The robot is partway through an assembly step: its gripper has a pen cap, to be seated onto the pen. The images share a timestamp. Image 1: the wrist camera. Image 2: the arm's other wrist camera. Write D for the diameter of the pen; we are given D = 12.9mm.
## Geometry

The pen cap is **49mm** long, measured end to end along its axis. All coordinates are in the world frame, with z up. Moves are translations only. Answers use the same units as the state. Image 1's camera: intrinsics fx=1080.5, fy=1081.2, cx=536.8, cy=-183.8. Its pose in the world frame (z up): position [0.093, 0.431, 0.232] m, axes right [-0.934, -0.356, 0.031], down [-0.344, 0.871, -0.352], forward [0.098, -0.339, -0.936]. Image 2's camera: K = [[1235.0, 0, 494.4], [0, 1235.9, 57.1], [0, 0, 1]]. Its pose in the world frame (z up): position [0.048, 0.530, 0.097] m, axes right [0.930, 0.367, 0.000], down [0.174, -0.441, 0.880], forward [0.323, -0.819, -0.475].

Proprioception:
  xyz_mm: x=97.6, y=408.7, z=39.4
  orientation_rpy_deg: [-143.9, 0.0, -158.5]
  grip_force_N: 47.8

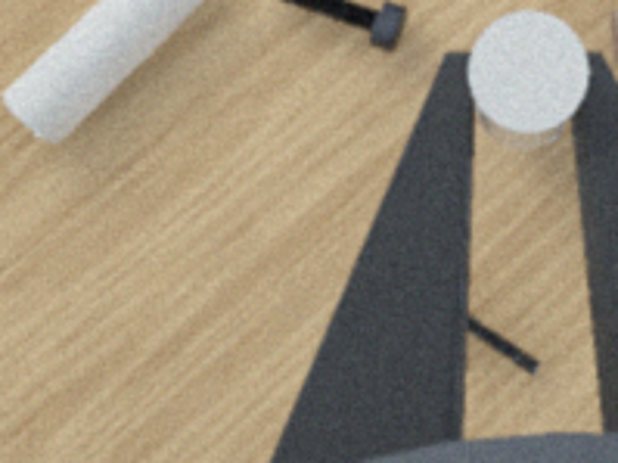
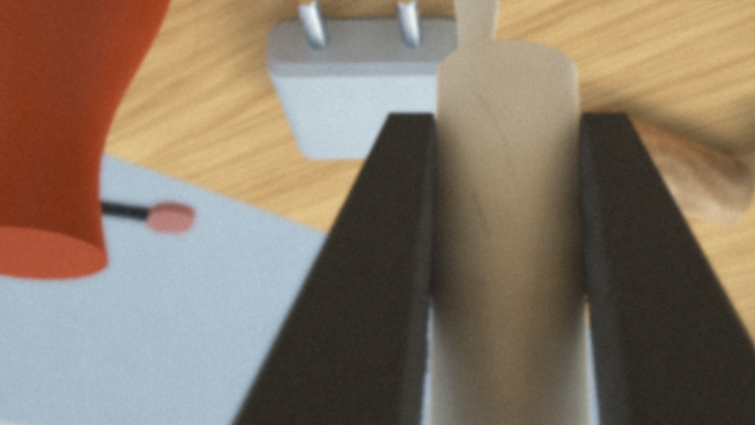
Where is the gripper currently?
x=97.6, y=408.7, z=39.4
